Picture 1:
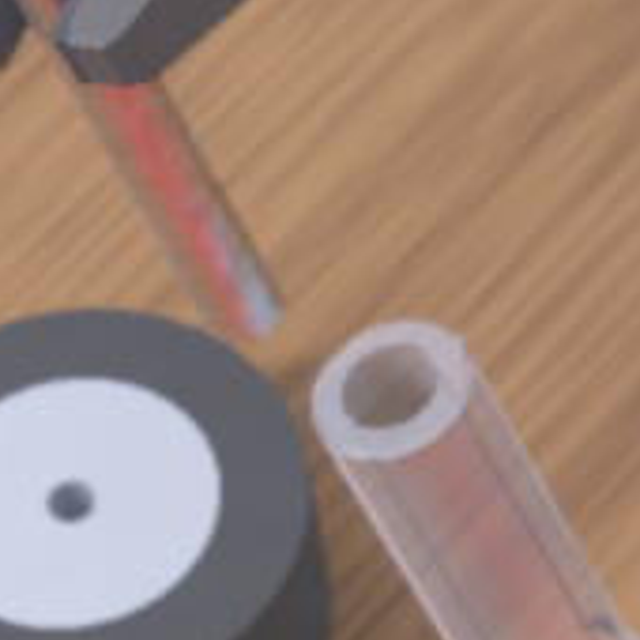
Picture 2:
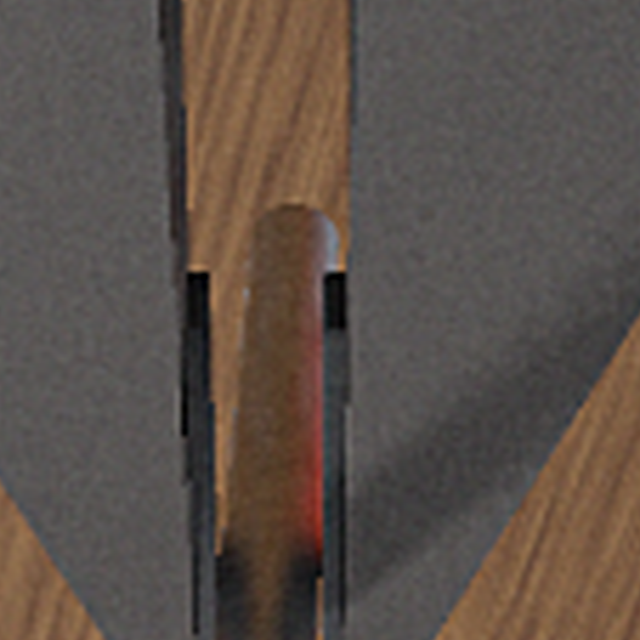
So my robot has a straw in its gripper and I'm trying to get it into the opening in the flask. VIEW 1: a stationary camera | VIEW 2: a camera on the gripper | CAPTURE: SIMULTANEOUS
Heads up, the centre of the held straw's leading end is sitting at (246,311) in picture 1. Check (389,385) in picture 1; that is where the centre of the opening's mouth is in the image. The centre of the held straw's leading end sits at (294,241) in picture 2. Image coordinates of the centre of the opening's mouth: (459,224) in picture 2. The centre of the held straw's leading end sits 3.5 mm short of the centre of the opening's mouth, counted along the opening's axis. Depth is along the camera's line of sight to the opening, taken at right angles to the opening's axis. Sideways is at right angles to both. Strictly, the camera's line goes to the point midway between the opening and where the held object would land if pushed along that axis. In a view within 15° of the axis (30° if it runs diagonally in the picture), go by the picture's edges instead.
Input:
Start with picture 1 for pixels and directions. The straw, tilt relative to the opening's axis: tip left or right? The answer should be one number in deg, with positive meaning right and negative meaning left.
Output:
-1

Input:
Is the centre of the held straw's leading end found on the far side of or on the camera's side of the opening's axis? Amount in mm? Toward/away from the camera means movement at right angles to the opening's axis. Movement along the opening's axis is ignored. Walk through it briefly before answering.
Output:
Picture 1: tip at (246,311), opening at (389,385)
Picture 2: tip at (294,241), opening at (459,224)
Let g be the gap along the axis, d the offset away from picture 1's camera, and s the offset to the right in picture 1
s ≈ -5.1 mm
In picture 1 it looks 8.2 mm out along the axis: 0.67 g + 0.74 d + 0.01 s = 8.2
In picture 2 it looks 0.5 mm out along the axis: 0.58 g - 0.57 d - 0.58 s = 0.5
Solving: g = 3.6 mm, d = 7.9 mm
=> Far side, 7.9 mm

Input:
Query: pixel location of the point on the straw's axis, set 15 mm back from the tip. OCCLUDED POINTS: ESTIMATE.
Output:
(152,149)

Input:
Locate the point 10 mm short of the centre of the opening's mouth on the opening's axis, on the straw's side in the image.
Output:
(330,285)

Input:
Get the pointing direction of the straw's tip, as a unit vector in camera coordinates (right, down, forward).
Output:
[0.36, 0.65, 0.67]

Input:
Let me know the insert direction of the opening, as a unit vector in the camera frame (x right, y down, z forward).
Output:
[0.36, 0.61, 0.70]

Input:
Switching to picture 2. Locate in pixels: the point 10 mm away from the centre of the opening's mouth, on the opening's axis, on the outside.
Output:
(463,332)

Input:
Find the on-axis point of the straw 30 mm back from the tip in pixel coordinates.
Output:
(268,594)

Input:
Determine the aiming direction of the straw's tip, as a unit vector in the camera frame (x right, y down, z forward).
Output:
[0.05, -0.65, 0.76]

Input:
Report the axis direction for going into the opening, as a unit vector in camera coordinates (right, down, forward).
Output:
[0.03, -0.68, 0.74]

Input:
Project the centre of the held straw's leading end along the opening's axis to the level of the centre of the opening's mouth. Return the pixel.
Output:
(295,204)

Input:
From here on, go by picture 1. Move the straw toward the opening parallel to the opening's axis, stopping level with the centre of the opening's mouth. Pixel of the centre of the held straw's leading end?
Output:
(267,346)

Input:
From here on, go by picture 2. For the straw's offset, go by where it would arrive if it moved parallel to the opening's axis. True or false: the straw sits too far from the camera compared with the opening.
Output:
False

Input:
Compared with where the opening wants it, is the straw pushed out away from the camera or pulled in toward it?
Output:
Pulled in

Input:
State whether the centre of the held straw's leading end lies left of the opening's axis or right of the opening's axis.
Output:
Left

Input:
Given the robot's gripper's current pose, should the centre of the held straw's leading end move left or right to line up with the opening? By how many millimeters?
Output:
Right, 9.3 mm
